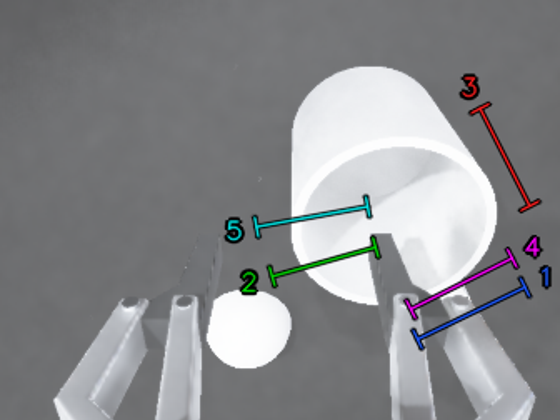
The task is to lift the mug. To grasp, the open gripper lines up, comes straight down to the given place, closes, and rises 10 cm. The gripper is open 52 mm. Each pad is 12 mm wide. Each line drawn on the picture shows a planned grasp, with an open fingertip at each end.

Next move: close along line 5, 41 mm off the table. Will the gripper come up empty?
No
